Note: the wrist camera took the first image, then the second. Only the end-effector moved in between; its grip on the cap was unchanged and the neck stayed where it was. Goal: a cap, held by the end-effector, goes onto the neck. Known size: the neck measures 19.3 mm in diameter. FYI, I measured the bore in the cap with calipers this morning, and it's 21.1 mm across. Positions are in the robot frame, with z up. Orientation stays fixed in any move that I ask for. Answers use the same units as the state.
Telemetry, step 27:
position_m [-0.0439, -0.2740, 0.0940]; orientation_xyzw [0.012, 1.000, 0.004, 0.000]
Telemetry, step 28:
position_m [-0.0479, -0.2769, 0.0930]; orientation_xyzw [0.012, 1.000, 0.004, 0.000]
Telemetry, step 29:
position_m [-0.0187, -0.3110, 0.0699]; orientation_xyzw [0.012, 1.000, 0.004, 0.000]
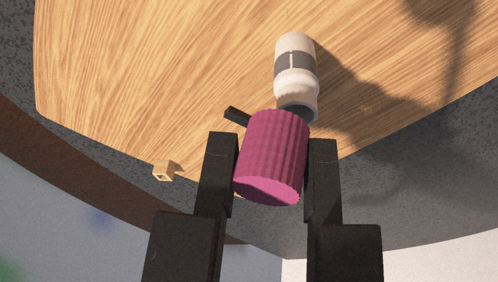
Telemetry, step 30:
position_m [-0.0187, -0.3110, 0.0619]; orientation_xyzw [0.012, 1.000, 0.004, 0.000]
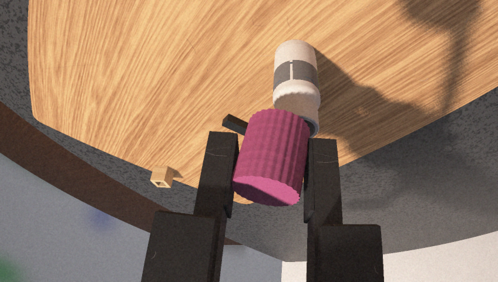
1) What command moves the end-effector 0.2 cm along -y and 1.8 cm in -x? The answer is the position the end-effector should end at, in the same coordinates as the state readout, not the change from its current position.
[-0.0367, -0.3130, 0.0619]
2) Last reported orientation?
[0.012, 1.000, 0.004, 0.000]
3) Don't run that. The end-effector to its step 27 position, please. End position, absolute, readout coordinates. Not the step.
[-0.0439, -0.2740, 0.0940]
